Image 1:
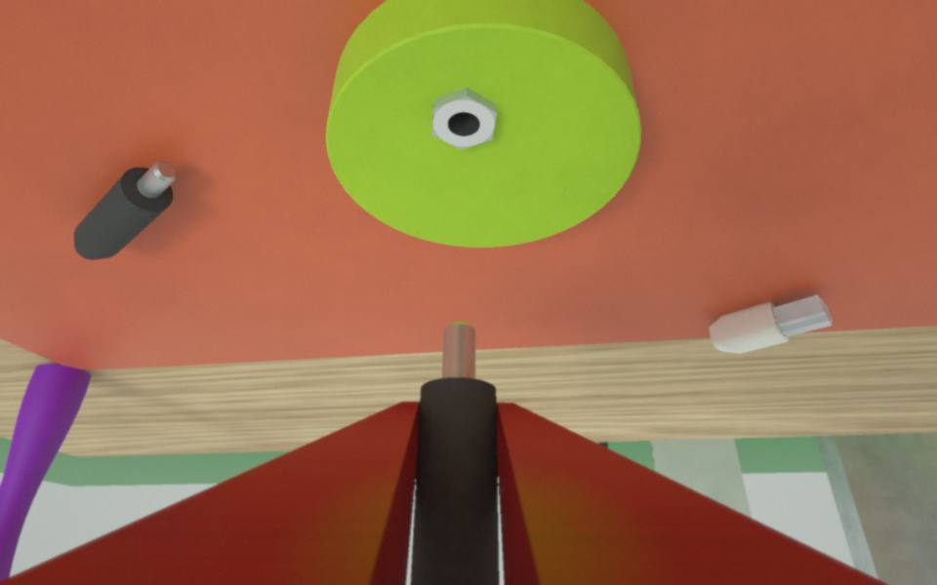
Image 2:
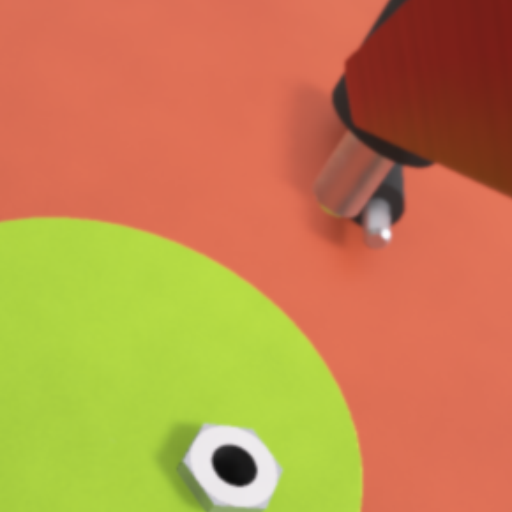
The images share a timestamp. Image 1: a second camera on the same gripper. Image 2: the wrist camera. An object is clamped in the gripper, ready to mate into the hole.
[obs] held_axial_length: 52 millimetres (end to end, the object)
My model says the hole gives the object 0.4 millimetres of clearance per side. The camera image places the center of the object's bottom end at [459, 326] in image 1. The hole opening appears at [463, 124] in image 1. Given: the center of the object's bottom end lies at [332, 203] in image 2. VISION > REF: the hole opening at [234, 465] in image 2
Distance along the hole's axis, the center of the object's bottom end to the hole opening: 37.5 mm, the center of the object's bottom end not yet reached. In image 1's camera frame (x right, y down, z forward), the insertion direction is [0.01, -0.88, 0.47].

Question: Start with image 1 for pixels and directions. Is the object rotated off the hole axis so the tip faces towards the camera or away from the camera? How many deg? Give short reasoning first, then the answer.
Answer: Tip at [459, 326]
30 mm back along its center line: [456, 518]
If it were straight, that would be at [456, 518]
The difference has a component of 0.0 px towards the camera
At about 0.72 px/mm, that's 0.0 / 0.72 = 0.0 mm
Its back end leans asin(0.0 / 30) = 0° that way
Final answer: 0°
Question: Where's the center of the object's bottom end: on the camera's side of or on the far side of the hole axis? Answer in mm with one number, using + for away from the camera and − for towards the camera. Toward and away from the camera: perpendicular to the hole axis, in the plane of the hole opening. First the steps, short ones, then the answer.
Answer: Image 1: tip at [459, 326], hole at [463, 124]
Image 2: tip at [332, 203], hole at [234, 465]
Let g be the gap along the axis, d the offset away from image 1's camera, and s the offset to the right in image 1
s ≈ -0.1 mm
In image 1 it looks 32.6 mm out along the axis: 0.7 g + 0.72 d = 32.6
In image 2 it looks -8.6 mm across the axis (right is positive): -0.96 d - 0.29 s = -8.6
Solving: g = 37.3 mm, d = 9.0 mm
Final answer: 9.0
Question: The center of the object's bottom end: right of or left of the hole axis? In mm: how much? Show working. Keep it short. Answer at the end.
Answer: Tip at [459, 326], hole at [463, 124]
Gap along the axis ≈ 37.5 mm
Pushed straight in, it lands at [462, 158]
Its miss has a component of 0.5 px left
Scale that way ≈ 5.14 px/mm
Offset = 0.5 / 5.14 = 0.1 mm
Final answer: left, 0.1 mm
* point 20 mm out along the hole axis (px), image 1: [462, 210]
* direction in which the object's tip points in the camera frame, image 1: [0.01, -0.88, 0.47]
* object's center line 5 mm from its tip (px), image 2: [356, 168]
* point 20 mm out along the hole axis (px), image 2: [309, 369]
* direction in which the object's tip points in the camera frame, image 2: [-0.52, 0.63, 0.57]
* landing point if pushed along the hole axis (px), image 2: [190, 410]
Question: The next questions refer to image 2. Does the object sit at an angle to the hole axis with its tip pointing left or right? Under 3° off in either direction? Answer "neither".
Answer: neither
